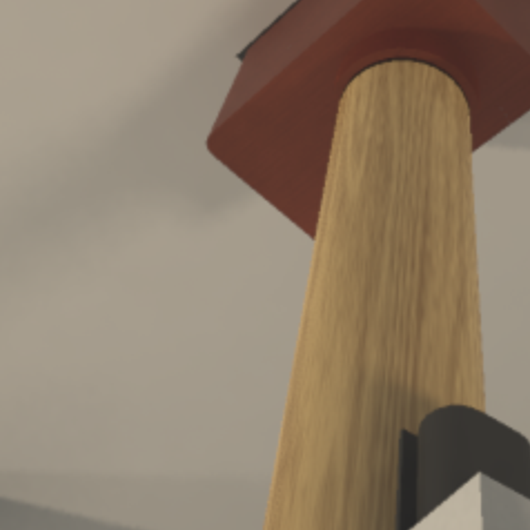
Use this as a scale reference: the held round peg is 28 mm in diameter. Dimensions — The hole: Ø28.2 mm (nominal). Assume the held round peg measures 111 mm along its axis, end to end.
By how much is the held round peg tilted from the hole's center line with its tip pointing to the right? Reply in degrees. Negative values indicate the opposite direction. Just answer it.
-2

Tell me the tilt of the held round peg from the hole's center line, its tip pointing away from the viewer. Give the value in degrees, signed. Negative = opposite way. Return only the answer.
1

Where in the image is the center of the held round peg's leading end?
(403, 119)

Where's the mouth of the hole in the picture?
(404, 115)

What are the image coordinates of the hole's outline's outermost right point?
(469, 123)

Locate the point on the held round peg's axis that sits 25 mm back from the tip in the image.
(399, 187)

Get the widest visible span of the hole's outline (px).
131

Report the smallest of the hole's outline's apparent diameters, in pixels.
111

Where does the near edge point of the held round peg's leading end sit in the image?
(411, 61)

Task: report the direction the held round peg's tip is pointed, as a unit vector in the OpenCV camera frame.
[0.07, -0.48, 0.87]

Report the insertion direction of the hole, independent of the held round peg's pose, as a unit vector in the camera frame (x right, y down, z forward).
[0.10, -0.49, 0.87]

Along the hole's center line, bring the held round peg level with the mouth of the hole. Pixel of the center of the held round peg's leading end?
(403, 115)

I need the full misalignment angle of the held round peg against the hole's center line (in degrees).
2

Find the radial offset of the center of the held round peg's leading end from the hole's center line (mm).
0.1
